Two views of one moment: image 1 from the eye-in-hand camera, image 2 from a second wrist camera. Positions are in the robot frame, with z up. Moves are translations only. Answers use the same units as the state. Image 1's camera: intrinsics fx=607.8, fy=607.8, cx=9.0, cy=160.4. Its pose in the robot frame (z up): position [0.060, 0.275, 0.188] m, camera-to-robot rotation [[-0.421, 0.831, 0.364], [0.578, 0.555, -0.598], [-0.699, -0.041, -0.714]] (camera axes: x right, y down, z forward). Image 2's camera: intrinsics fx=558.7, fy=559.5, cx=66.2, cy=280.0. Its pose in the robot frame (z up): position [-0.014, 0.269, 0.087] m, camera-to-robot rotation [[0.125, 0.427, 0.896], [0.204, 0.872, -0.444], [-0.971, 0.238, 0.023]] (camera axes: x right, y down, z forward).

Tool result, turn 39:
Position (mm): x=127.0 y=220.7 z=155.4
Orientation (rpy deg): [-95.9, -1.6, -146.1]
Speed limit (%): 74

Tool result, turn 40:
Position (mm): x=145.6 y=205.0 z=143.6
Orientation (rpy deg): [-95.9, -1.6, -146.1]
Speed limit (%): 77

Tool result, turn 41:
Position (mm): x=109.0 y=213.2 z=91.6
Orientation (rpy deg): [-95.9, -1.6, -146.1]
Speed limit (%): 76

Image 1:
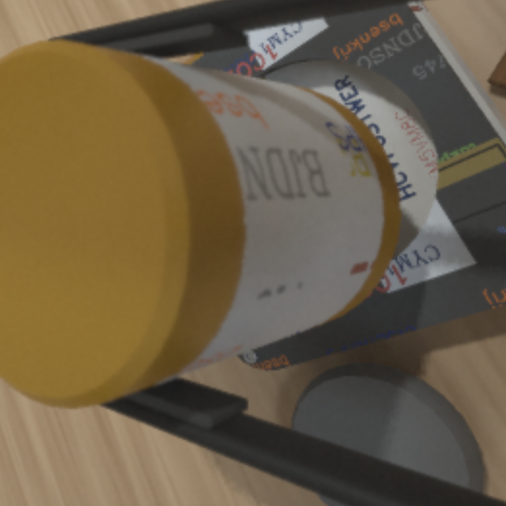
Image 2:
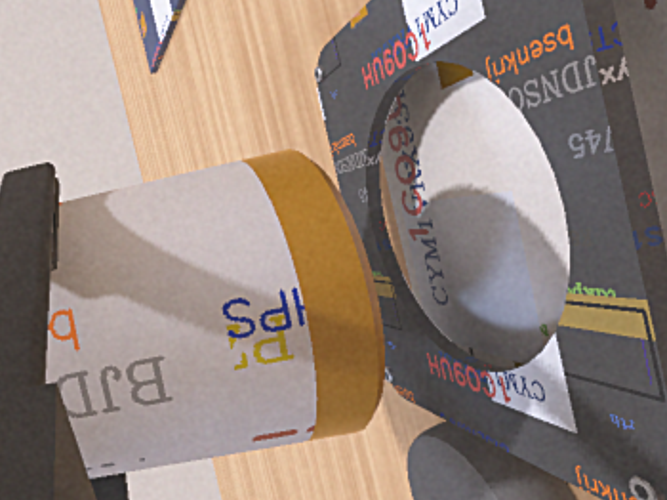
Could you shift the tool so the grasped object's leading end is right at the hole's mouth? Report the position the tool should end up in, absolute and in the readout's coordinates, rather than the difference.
x=101.3 y=208.5 z=67.8
